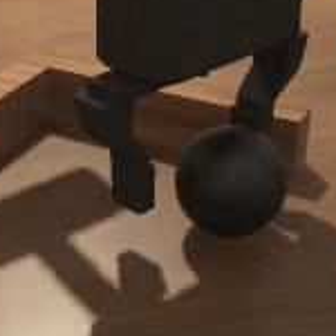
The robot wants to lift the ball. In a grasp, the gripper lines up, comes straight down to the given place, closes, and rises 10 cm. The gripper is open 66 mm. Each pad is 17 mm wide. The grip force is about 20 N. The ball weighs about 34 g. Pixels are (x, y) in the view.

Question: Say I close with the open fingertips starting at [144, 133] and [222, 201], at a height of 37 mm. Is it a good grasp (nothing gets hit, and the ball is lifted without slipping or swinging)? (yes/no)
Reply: no
